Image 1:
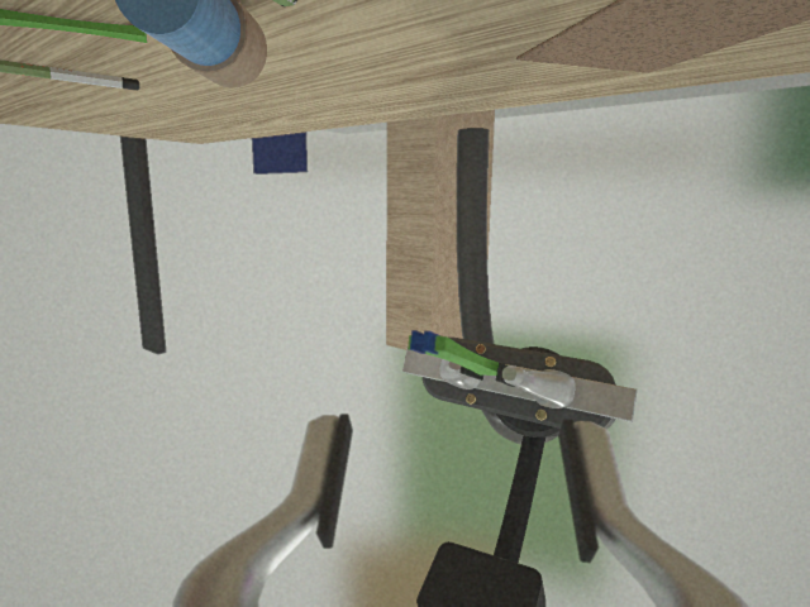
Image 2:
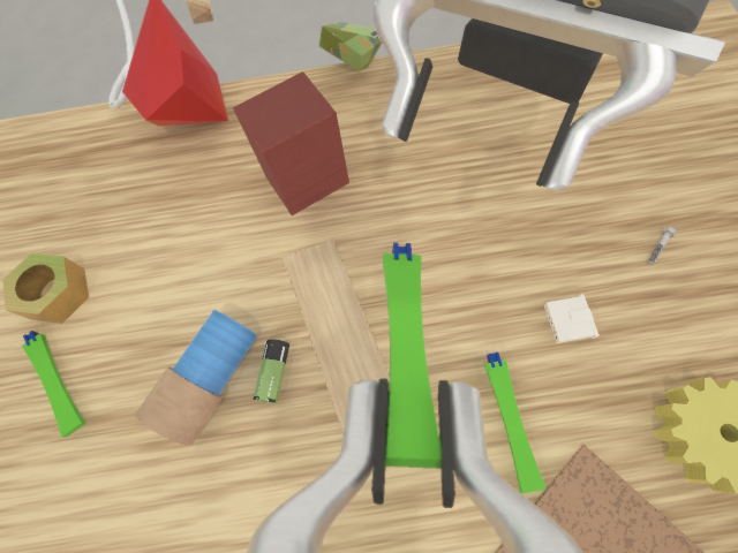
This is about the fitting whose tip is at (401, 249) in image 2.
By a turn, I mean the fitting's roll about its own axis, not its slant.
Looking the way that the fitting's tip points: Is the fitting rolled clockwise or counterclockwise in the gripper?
clockwise

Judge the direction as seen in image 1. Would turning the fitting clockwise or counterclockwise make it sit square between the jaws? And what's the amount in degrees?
7° clockwise

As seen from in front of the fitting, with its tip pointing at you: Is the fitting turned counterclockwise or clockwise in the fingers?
counterclockwise
